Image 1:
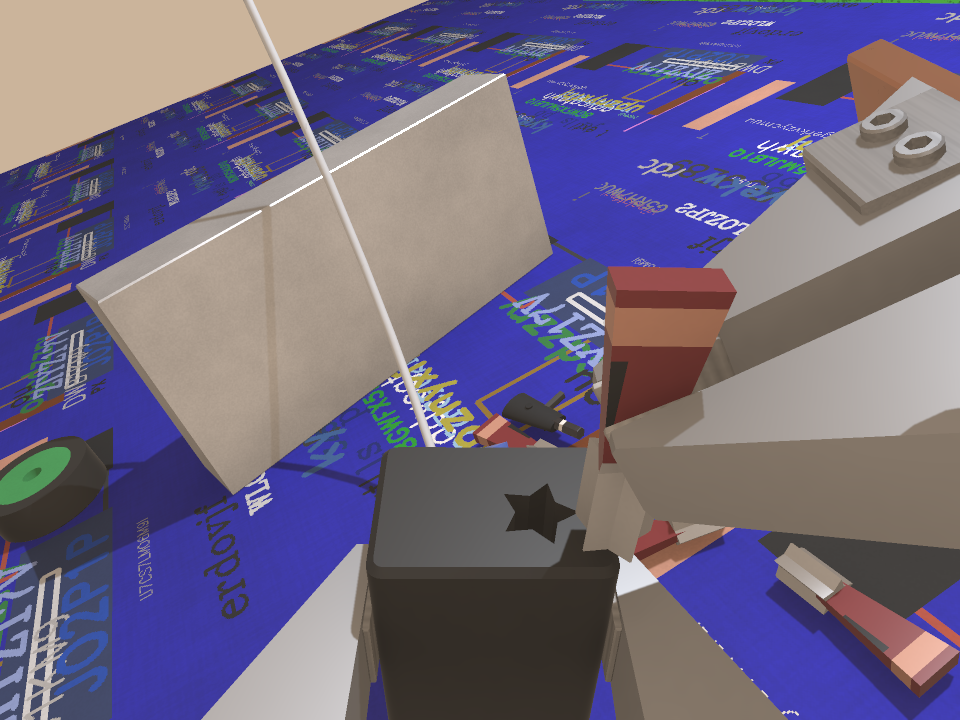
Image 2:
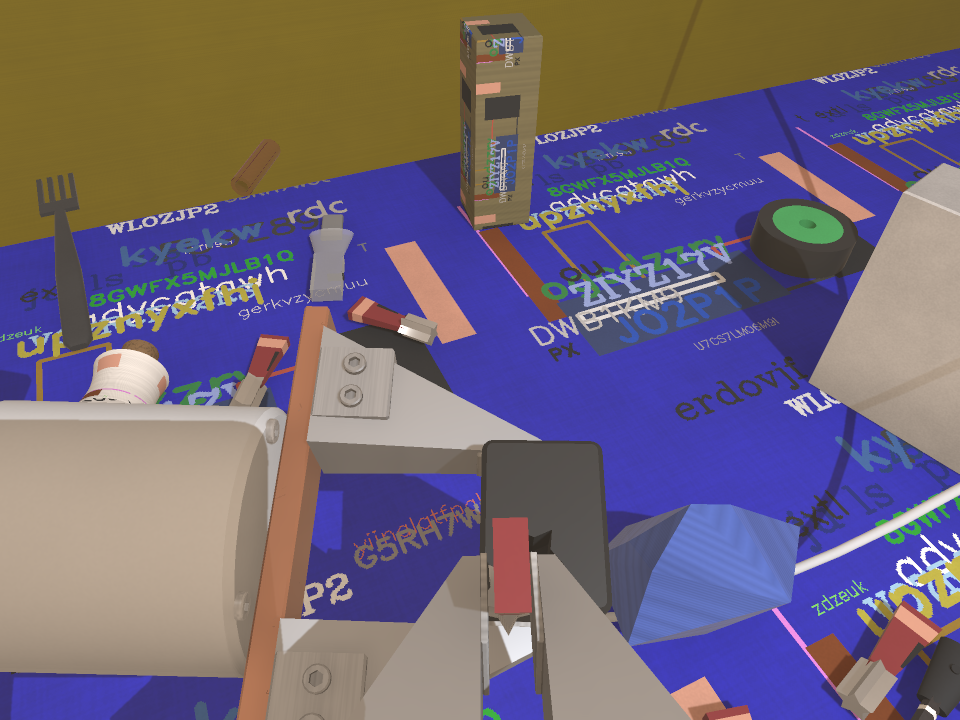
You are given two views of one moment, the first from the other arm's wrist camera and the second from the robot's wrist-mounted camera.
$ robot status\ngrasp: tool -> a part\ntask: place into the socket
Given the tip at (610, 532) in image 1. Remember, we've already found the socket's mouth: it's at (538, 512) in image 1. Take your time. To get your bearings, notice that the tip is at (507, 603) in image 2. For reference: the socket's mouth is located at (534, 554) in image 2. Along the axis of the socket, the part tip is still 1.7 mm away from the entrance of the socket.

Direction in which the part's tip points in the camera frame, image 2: [0.02, 0.44, 0.90]
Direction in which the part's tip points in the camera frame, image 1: [-0.04, 0.80, 0.60]
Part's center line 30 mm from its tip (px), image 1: (653, 352)
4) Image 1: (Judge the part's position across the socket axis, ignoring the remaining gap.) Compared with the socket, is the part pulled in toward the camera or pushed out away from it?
Pulled in
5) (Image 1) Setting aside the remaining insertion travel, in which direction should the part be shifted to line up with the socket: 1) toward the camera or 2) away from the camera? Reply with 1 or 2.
2
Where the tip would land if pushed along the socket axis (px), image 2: (507, 605)
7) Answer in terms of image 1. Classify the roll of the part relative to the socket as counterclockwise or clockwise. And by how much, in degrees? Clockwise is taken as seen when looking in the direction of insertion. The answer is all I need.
Counterclockwise, 2°
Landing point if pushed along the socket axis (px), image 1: (609, 540)
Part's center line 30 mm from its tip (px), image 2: (510, 575)
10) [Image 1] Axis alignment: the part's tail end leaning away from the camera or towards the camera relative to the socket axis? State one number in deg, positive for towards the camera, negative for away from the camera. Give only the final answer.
-1
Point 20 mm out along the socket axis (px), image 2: (540, 525)
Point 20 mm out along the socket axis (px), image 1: (546, 404)
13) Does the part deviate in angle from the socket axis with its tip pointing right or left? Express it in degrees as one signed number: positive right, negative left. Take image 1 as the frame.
-2
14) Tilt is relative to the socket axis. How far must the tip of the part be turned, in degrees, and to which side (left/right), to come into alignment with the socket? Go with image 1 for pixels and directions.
2 degrees, right
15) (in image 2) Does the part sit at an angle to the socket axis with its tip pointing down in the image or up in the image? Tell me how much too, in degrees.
Up, 2°
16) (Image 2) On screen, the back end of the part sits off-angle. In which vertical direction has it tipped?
Down
